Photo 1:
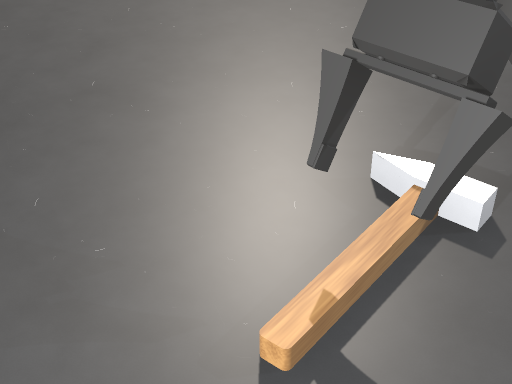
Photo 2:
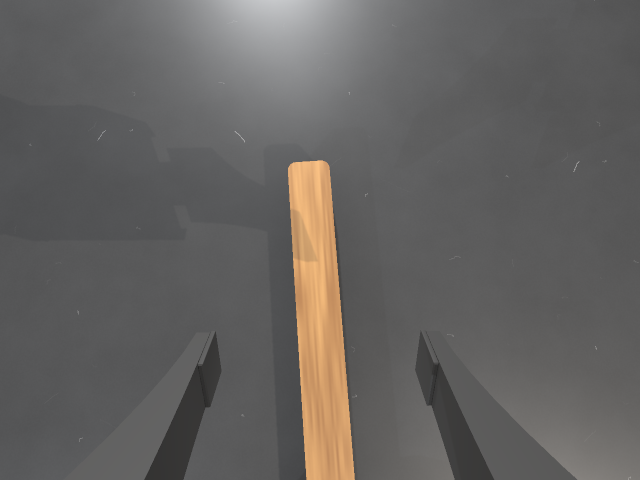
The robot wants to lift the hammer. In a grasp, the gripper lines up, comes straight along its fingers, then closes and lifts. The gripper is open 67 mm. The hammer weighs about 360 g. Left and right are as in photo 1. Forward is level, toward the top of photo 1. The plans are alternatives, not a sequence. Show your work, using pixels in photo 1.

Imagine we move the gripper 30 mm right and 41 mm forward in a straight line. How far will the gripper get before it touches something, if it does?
Path of the gripper's tip: (366, 192) to (405, 153)
Height above the table: 69 mm to 69 mm
Nothing is in the way.
Answer: All the way

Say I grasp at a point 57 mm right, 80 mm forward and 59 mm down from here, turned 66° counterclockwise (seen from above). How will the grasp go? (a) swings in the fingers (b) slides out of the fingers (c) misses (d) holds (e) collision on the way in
Open fingertips: (384, 204) and (463, 181)
Their height above the table: 9 mm
Way in: clear.
The fingers overlap it by 24 mm from their tips.
Width at the pads: 36 mm
Once gripped, the pads press on it about 10° from head-on.
Weight: about 360 g
Center of mass: (430, 198)
The pads can hold that.
Answer: d
